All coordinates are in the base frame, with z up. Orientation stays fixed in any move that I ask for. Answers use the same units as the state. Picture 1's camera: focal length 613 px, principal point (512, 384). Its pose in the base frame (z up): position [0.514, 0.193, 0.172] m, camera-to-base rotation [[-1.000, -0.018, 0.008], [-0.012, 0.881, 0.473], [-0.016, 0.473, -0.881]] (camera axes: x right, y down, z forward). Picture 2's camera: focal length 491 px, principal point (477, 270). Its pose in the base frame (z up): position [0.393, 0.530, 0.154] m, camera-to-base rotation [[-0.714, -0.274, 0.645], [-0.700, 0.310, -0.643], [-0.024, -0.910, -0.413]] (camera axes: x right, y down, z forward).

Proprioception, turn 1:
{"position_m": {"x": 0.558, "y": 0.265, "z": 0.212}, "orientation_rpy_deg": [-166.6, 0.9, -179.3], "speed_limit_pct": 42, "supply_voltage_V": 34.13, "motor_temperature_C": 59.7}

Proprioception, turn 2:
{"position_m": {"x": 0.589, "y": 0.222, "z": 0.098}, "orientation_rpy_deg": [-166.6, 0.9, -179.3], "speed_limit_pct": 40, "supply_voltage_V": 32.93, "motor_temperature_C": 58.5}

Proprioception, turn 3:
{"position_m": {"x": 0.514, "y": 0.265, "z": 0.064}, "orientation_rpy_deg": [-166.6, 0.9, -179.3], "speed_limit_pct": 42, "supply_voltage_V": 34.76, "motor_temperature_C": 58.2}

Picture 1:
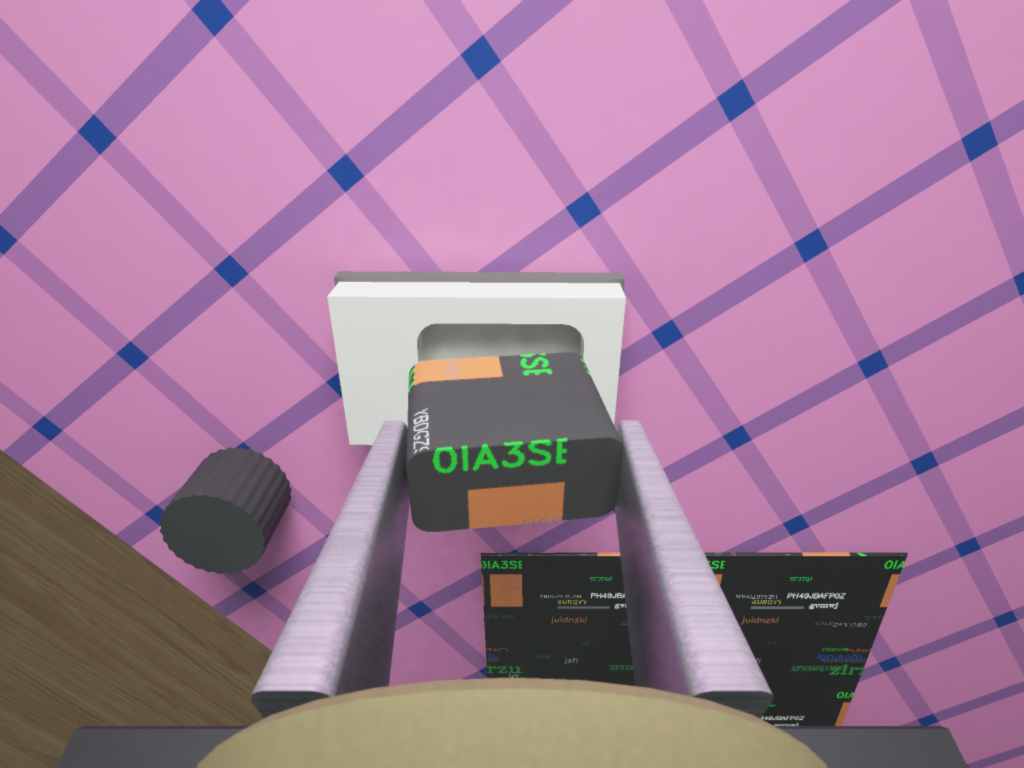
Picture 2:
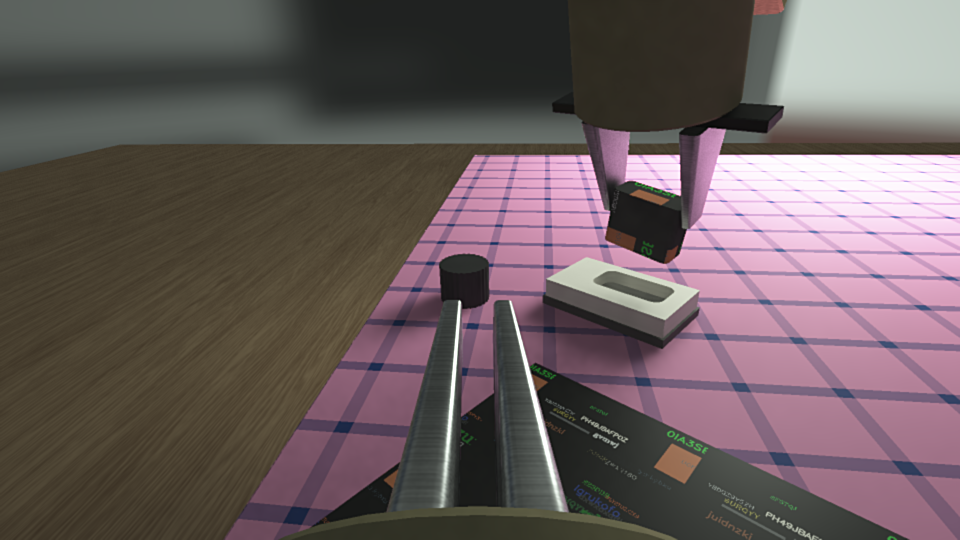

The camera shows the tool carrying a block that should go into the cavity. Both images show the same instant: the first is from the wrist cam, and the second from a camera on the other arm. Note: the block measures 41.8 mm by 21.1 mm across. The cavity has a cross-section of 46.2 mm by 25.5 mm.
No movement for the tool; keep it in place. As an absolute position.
{"x": 0.514, "y": 0.265, "z": 0.064}
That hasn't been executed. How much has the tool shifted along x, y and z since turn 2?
{"x": -0.075, "y": 0.043, "z": -0.034}
